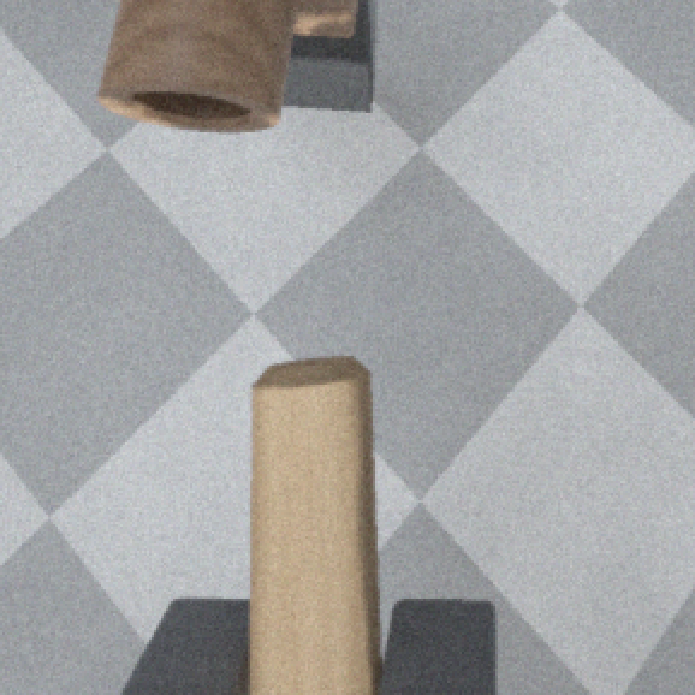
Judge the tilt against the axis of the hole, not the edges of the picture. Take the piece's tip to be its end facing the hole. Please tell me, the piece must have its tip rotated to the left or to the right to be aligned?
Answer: To the right.
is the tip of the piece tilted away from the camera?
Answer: no
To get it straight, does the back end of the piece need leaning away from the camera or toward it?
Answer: Toward the camera
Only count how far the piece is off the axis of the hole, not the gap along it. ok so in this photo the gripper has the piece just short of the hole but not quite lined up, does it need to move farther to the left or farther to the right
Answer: farther to the left
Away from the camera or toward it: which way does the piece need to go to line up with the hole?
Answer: away
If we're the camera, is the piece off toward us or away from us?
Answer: toward us
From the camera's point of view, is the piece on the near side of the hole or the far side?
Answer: The near side.
